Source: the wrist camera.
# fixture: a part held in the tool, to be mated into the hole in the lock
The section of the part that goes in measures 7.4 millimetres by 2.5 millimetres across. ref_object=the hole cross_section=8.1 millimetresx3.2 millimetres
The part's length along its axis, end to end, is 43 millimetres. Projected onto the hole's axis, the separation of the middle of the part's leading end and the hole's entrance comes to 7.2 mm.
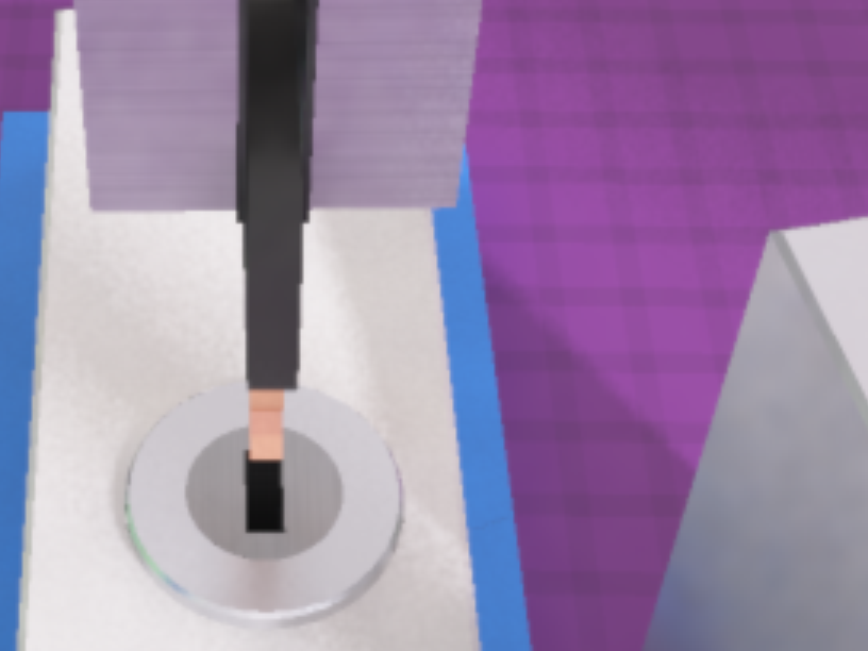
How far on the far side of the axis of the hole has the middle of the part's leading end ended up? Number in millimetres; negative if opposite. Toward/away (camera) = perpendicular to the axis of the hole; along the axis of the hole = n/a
-0.1
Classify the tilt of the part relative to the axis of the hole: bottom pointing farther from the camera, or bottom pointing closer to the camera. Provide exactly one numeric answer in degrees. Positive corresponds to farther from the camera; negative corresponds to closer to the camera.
0.0
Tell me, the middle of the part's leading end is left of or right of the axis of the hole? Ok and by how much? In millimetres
0.0 mm
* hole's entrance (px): (264, 491)
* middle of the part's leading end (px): (265, 443)
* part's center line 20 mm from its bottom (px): (267, 293)
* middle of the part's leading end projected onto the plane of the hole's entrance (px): (264, 491)
